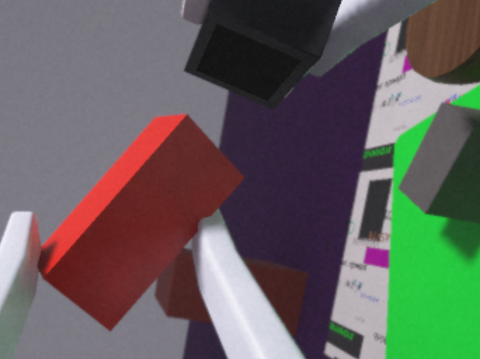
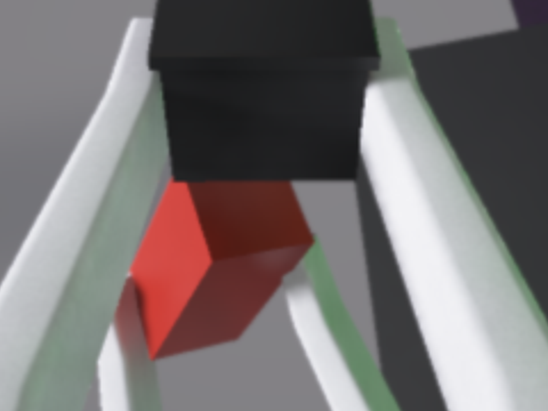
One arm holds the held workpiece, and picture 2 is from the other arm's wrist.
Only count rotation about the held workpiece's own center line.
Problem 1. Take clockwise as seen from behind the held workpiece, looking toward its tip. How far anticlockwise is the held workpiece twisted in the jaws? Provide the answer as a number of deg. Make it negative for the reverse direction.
-21
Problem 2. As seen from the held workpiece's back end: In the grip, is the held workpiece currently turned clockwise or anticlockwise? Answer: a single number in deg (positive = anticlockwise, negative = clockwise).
-21
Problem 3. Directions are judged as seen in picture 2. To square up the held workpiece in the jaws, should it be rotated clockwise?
yes
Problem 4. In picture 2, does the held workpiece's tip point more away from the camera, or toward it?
toward
